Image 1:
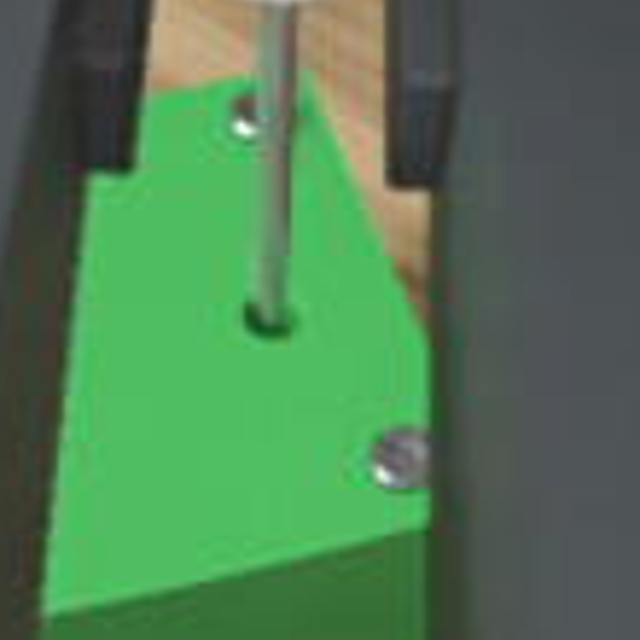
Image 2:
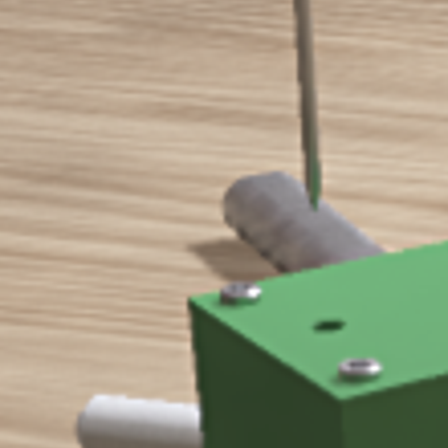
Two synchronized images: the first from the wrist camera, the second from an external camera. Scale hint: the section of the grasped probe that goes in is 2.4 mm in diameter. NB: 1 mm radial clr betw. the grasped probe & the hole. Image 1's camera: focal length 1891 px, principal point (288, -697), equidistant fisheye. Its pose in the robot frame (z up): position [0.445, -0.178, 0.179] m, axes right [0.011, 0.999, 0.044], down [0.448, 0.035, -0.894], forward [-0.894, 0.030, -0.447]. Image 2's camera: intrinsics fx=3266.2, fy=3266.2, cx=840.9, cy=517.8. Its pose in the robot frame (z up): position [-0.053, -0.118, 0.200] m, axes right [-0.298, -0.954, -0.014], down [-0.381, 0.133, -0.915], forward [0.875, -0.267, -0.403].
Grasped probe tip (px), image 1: (270, 323)
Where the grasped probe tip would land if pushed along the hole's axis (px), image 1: (263, 410)
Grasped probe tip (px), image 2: (314, 211)
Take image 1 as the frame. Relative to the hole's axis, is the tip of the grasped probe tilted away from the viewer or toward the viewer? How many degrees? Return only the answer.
0°
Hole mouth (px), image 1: (273, 314)
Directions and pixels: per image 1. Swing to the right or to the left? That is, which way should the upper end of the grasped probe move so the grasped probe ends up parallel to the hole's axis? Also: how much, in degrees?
Right, 1°
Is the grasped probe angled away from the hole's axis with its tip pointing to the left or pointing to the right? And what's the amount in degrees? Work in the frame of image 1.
Right, 1°
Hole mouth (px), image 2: (327, 325)
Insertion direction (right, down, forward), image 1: [-0.04, 0.89, 0.45]
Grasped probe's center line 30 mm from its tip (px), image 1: (277, 56)
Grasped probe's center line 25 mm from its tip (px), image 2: (304, 30)
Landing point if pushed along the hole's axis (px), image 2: (322, 302)
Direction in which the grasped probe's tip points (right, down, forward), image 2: [-0.01, 0.91, 0.40]
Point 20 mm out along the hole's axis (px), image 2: (315, 182)
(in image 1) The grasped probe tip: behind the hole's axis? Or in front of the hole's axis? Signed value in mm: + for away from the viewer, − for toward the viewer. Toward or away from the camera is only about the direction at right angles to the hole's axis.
-9.2
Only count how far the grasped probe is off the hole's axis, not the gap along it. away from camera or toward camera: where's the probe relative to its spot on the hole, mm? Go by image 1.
toward camera, 9.2 mm
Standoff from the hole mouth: 13.0 mm
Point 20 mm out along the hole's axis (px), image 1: (284, 167)
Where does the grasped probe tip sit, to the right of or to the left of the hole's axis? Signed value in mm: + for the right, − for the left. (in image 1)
-0.2
